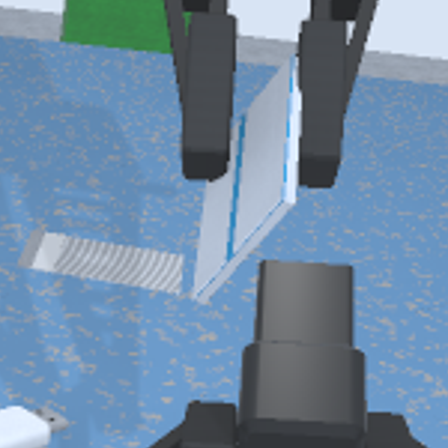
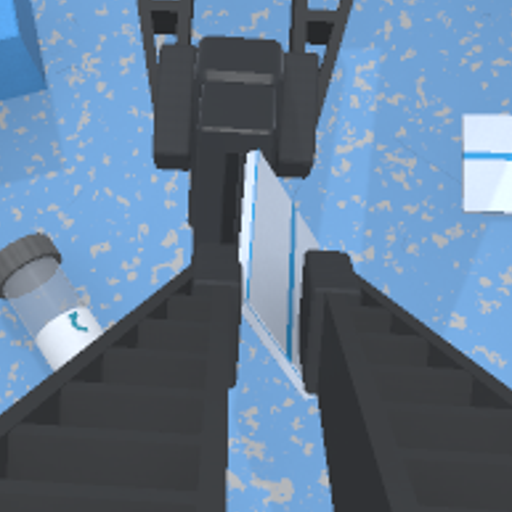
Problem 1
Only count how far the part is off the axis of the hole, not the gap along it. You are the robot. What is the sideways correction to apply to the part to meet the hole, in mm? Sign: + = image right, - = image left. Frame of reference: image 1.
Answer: +8.4 mm
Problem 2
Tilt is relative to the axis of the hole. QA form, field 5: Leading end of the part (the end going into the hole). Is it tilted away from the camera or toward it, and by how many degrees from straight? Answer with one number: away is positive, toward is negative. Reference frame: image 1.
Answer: -5.2°
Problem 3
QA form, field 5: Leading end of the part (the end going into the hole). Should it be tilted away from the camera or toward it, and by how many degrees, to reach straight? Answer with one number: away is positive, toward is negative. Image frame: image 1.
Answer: 5.2°
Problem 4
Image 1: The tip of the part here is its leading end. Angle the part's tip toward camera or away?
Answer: away
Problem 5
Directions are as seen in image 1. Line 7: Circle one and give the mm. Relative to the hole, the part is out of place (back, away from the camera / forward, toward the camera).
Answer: Forward, toward the camera, 9.4 mm
